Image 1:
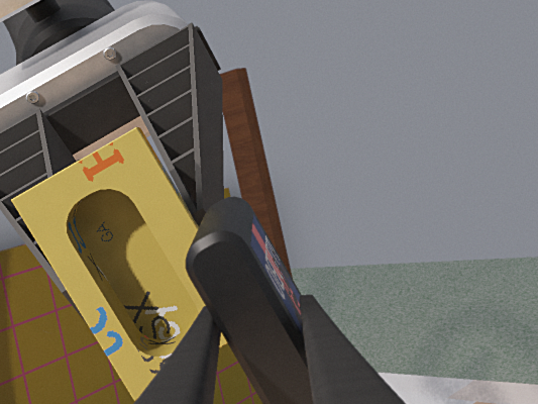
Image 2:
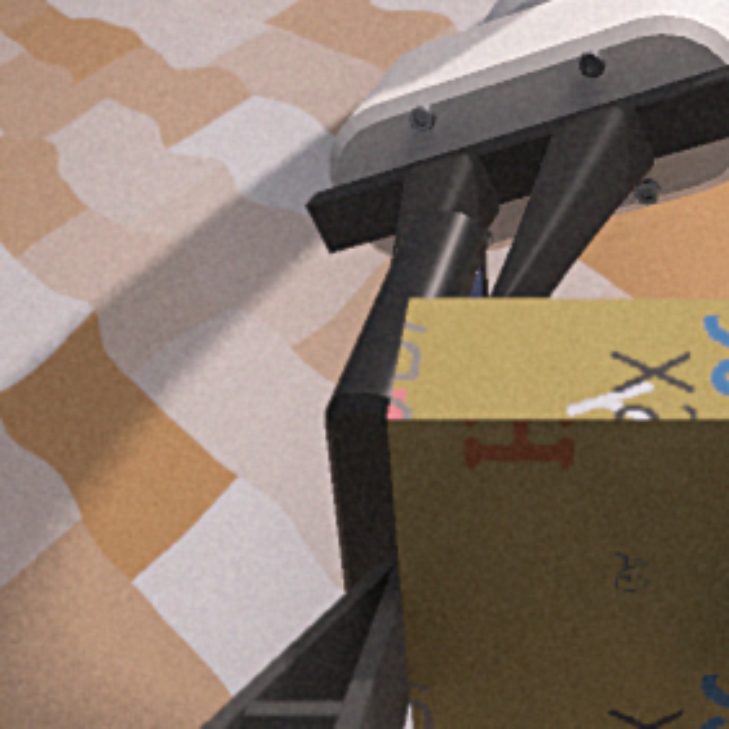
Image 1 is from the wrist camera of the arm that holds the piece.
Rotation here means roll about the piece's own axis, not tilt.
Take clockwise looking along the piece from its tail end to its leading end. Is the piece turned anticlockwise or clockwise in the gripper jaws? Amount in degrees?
23 degrees anticlockwise
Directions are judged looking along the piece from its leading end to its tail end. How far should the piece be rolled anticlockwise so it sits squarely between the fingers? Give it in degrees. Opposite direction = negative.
23
